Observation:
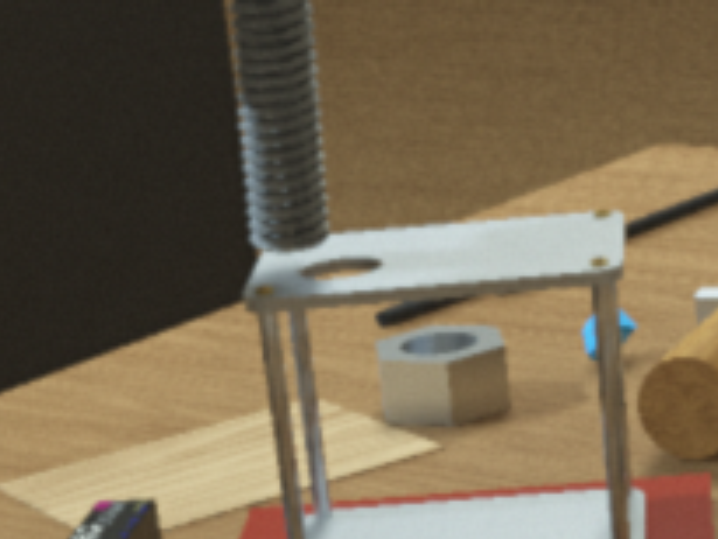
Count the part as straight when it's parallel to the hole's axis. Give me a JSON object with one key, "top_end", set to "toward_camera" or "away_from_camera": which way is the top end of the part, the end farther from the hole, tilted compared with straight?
{"top_end": "toward_camera"}
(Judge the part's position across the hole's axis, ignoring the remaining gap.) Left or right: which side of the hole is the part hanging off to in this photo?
left
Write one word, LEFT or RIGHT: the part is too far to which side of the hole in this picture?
LEFT
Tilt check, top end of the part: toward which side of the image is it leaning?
Right
